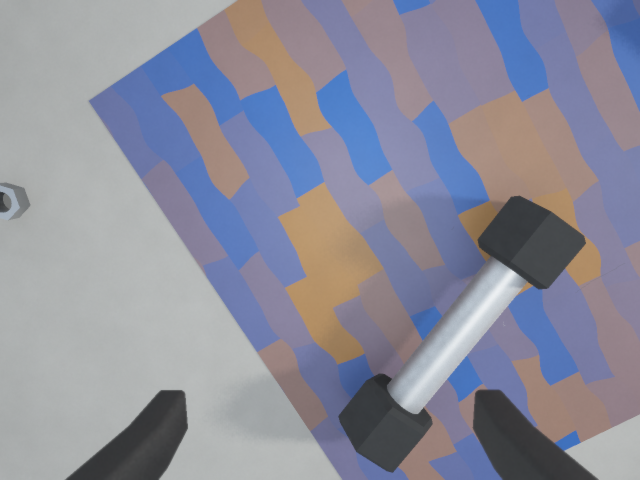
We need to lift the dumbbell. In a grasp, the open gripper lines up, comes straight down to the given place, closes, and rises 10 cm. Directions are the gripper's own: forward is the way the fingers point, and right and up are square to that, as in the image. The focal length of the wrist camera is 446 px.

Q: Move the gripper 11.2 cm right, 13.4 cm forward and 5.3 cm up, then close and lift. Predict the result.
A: A finger catches its edge, and pushes it aside.

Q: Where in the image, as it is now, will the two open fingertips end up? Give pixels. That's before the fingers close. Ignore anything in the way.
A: (449, 189) and (602, 188)

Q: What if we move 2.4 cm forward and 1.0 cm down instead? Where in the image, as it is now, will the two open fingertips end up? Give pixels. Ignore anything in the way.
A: (209, 396) and (450, 396)
